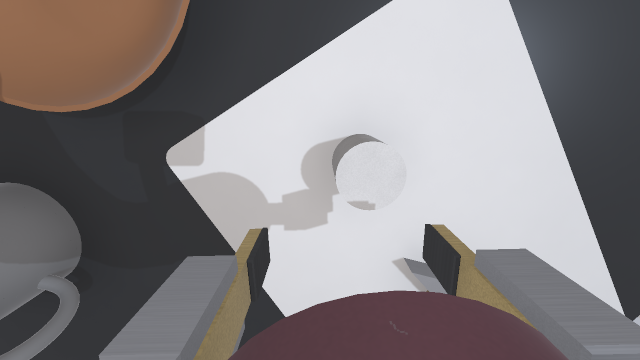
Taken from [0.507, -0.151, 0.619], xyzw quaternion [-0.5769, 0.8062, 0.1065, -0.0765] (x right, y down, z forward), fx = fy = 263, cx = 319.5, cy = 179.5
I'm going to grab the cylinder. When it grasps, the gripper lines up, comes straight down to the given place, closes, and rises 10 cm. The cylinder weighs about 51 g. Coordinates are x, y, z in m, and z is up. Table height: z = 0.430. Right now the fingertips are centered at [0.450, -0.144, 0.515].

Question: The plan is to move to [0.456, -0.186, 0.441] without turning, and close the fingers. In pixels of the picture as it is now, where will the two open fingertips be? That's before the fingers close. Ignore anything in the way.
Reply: [342, 166] and [440, 163]

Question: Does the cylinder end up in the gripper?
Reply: No.
